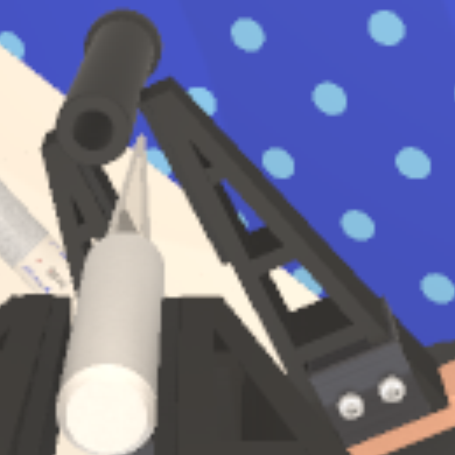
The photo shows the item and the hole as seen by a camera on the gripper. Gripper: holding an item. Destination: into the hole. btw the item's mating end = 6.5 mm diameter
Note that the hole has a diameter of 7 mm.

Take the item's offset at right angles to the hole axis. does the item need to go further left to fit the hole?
yes
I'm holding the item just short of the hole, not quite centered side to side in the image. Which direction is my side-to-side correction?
Leftward.
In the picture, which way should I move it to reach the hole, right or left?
left
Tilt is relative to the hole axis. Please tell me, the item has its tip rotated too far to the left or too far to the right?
Too far to the left.
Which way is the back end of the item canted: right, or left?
It's canted right.
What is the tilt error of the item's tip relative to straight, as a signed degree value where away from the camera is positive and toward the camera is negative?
+2°
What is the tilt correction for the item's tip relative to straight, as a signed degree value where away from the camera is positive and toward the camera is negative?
-2°
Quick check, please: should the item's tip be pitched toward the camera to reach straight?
Yes
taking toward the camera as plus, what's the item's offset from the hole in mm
+3 mm
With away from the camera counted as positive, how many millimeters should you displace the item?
3 mm
